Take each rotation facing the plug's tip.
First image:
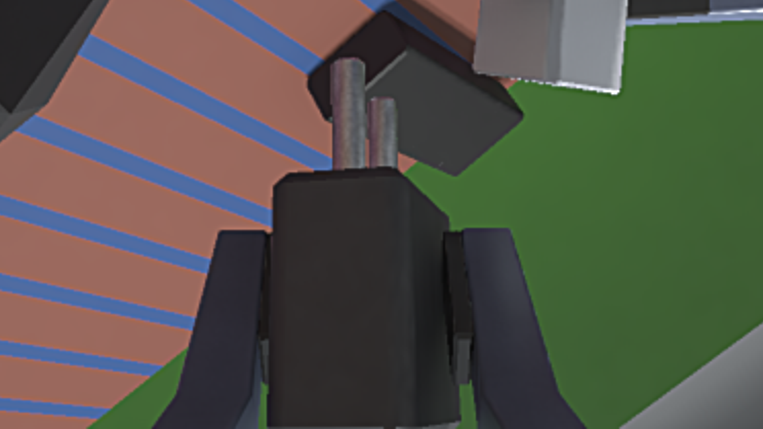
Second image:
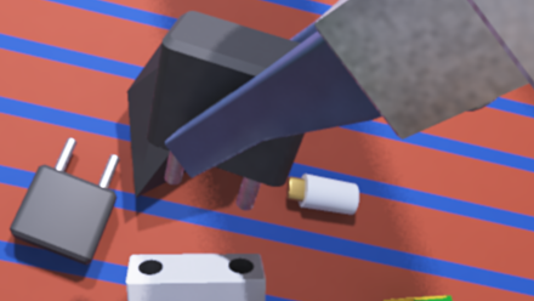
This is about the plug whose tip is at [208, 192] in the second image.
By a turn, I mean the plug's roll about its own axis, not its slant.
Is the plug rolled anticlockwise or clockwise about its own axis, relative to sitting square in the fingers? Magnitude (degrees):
clockwise, 14 degrees
